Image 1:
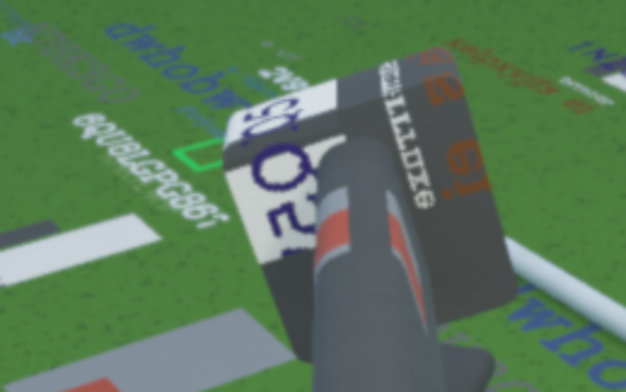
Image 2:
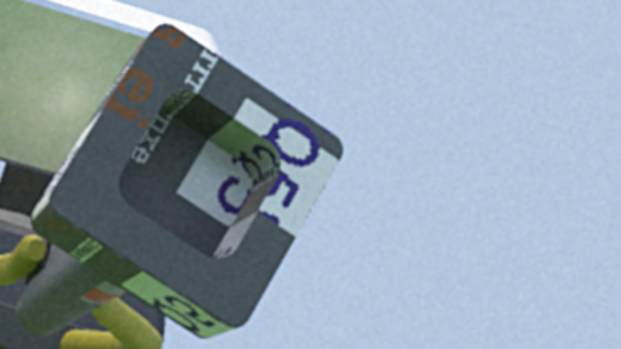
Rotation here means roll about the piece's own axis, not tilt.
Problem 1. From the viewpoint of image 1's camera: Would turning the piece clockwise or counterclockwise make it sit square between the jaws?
clockwise
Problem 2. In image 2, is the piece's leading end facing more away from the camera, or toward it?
toward
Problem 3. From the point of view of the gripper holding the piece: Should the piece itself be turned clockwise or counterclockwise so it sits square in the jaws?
clockwise
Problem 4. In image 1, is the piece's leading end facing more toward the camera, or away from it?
away
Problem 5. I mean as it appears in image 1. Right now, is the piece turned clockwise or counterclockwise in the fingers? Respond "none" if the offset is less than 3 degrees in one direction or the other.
counterclockwise
